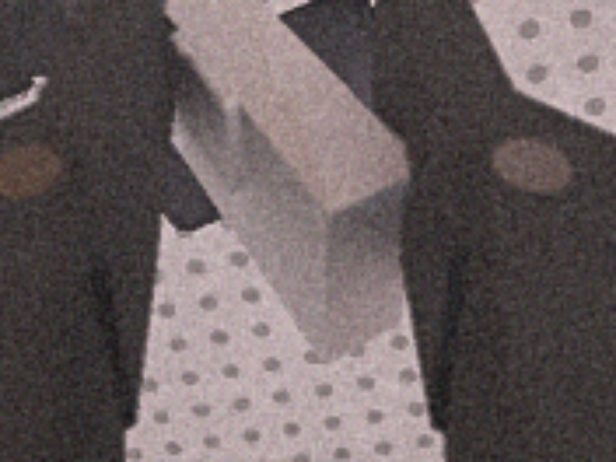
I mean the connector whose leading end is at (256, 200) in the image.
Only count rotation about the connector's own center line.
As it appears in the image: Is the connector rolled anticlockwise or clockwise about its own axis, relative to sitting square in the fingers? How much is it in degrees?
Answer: Anticlockwise, 30 degrees
